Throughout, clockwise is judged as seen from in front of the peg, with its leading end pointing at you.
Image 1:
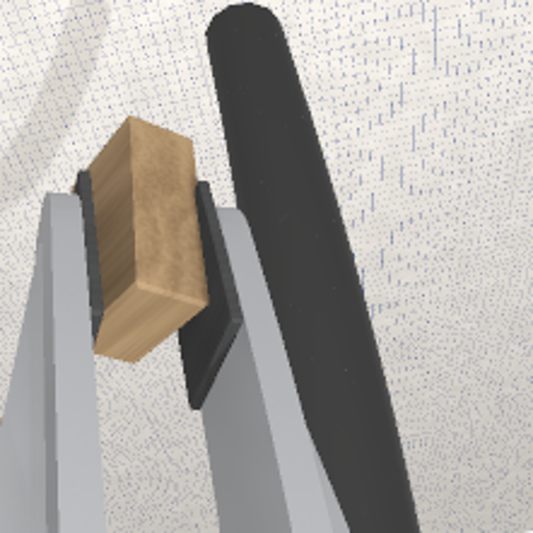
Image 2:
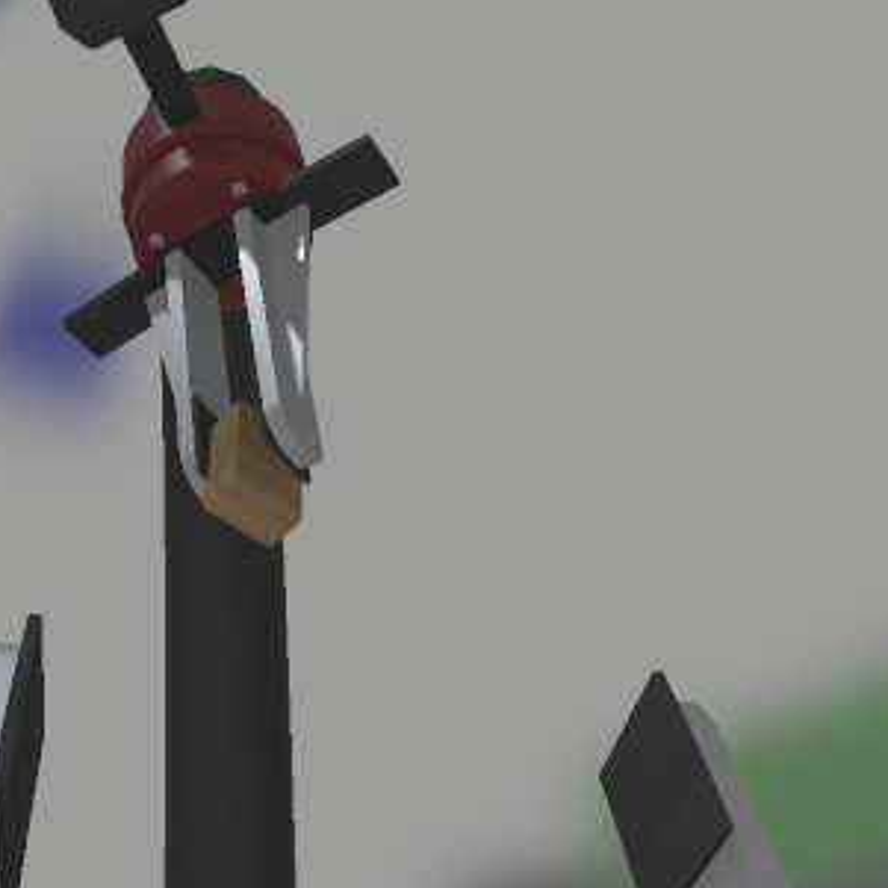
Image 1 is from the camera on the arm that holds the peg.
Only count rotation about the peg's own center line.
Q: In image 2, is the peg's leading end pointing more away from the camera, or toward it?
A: toward
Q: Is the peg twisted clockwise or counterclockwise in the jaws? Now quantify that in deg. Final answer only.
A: 18° counterclockwise
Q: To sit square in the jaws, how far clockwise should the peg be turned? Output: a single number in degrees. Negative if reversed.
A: 18
